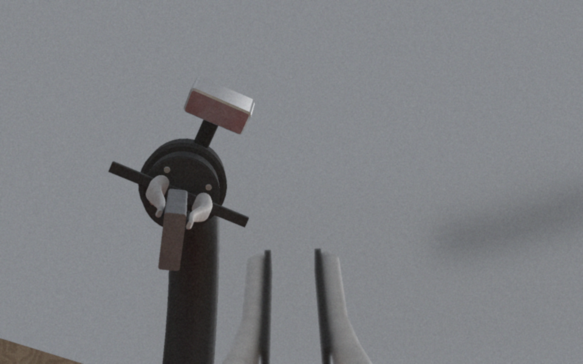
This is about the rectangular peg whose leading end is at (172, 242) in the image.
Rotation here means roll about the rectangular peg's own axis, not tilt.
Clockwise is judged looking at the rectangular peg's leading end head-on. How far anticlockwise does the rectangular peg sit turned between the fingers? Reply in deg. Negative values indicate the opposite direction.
16
